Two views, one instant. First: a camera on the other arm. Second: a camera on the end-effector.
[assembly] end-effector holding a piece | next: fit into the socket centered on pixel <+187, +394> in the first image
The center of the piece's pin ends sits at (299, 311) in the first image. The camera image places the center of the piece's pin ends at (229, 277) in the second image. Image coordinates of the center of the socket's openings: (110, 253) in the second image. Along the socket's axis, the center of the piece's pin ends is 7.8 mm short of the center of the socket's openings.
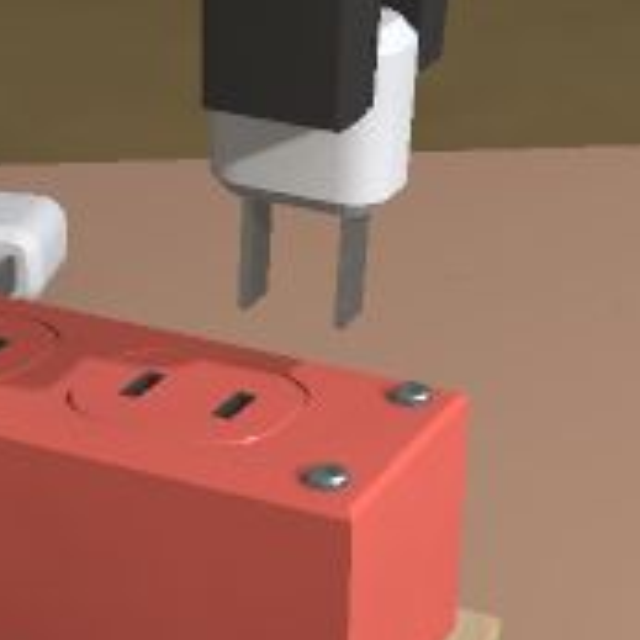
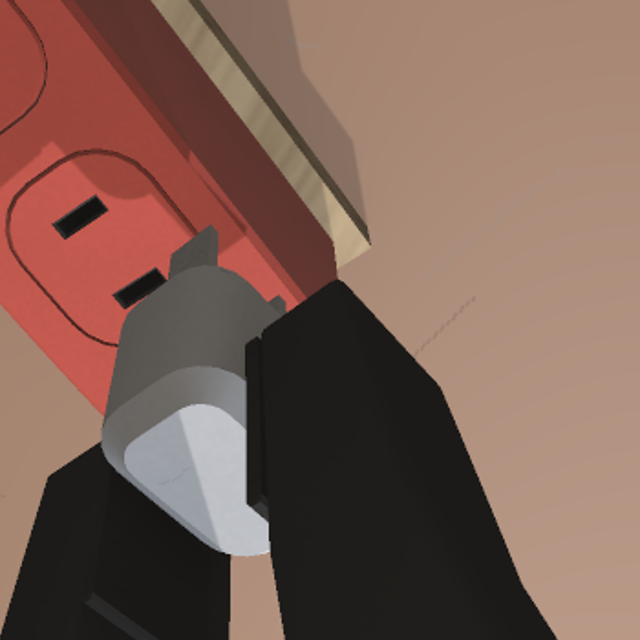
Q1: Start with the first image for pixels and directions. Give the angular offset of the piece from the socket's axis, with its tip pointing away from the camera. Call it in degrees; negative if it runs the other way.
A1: 0
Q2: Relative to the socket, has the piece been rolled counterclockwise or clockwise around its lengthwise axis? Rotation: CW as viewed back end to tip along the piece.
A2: Counterclockwise
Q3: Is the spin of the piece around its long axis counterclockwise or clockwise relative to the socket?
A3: Counterclockwise
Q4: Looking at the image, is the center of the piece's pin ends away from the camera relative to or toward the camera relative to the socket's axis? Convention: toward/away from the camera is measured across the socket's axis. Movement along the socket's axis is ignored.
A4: Away
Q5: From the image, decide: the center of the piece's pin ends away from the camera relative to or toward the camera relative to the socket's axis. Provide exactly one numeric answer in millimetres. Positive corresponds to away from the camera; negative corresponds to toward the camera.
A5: 8.2
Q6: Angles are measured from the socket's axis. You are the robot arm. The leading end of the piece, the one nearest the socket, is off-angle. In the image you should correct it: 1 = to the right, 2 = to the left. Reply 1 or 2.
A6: 1
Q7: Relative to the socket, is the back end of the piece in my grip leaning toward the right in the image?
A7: Yes
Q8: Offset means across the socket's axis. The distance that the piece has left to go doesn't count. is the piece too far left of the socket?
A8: no
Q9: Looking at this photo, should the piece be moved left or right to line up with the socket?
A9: It should be moved left.
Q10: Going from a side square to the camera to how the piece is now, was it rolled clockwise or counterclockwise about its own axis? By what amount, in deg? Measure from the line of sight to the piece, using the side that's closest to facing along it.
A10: Clockwise, 20°
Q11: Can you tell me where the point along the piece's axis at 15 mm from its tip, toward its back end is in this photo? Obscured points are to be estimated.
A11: (307, 197)
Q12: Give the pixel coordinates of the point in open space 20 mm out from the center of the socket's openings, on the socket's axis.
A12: (186, 240)
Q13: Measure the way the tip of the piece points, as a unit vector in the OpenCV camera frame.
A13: [-0.08, 0.89, 0.44]
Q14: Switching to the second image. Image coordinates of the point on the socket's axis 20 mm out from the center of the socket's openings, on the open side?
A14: (83, 333)
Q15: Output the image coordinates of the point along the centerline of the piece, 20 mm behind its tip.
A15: (227, 371)
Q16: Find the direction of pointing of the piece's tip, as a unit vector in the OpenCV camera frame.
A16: [0.02, -0.39, 0.92]
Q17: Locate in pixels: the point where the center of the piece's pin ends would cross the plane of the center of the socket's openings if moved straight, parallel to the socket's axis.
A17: (231, 248)
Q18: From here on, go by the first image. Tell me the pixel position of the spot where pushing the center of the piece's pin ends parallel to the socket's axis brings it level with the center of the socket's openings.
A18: (298, 367)
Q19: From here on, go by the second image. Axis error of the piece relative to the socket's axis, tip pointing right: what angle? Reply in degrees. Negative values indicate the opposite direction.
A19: -2
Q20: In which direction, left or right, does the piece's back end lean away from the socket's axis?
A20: Right
